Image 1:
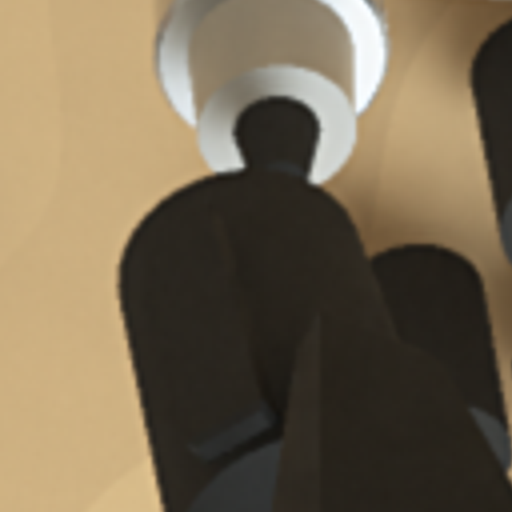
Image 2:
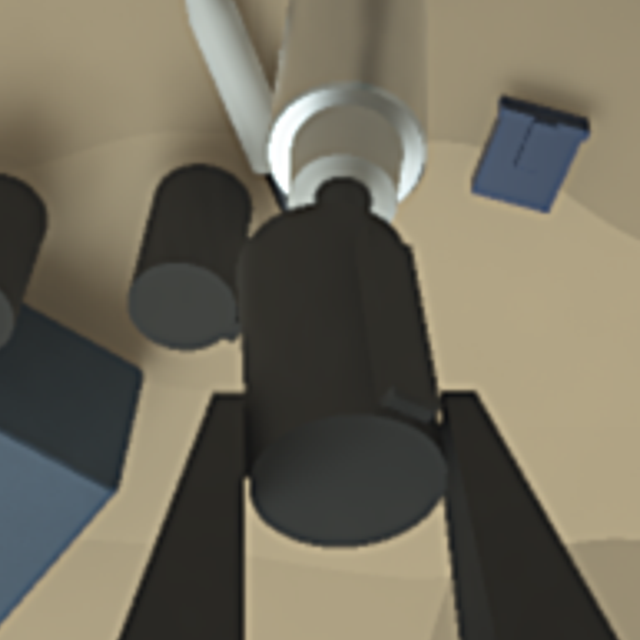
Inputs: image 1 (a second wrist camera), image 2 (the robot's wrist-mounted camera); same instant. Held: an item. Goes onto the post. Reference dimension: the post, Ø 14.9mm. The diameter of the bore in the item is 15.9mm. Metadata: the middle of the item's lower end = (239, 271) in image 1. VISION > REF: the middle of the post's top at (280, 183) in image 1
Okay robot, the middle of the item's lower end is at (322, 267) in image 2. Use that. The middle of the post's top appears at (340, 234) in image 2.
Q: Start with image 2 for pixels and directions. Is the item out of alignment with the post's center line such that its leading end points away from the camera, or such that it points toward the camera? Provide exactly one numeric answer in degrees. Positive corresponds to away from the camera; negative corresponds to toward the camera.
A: -4
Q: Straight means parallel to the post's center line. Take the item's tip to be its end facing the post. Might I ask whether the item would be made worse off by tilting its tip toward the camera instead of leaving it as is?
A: Yes
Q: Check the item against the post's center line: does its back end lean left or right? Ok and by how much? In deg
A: 8 deg right
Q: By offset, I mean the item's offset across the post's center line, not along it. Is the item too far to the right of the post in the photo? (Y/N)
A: N
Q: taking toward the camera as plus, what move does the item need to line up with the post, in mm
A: -3 mm
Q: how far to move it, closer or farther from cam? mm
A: farther, 3 mm
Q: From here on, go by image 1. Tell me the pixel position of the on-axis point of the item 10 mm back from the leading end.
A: (261, 347)
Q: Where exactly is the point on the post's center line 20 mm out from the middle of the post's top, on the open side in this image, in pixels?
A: (292, 344)
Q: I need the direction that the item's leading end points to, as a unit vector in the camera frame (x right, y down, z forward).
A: [-0.12, -0.56, 0.82]
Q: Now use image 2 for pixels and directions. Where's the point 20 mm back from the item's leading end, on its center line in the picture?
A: (337, 394)
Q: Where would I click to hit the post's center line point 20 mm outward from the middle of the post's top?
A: (332, 339)
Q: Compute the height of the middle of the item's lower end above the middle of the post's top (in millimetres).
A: 12
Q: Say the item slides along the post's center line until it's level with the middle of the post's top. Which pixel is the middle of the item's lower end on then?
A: (327, 210)
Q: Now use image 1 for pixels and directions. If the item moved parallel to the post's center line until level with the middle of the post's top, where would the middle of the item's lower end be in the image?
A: (235, 182)
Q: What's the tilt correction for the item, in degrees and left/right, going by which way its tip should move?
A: 8° right
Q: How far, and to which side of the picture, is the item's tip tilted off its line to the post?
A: 8° to the left
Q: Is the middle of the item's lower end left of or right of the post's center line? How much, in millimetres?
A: 4 mm left
